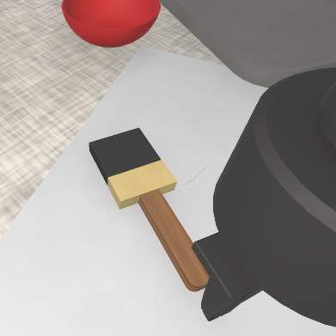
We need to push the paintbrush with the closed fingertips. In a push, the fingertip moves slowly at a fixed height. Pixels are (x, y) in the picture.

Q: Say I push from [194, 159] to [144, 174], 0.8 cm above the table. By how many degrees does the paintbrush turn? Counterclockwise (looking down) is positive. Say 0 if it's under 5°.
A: 17
